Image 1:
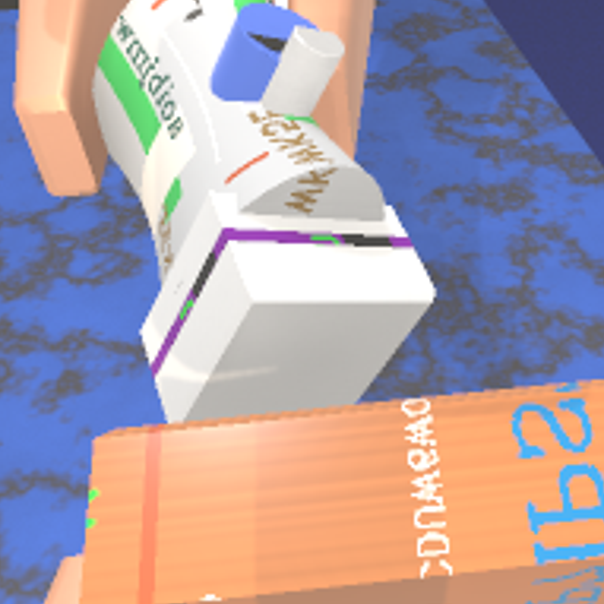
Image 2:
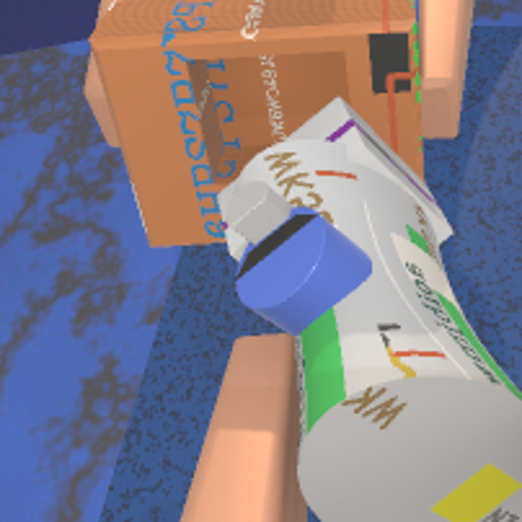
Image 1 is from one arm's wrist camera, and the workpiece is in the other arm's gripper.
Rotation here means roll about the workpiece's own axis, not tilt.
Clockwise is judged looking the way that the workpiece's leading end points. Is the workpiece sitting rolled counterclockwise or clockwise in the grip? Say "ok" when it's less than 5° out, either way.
counterclockwise
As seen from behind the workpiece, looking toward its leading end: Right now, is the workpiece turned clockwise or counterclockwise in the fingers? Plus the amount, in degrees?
32° counterclockwise
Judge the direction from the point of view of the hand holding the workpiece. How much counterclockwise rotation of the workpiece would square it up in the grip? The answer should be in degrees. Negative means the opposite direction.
-32
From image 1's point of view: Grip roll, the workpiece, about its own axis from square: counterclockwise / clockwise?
clockwise
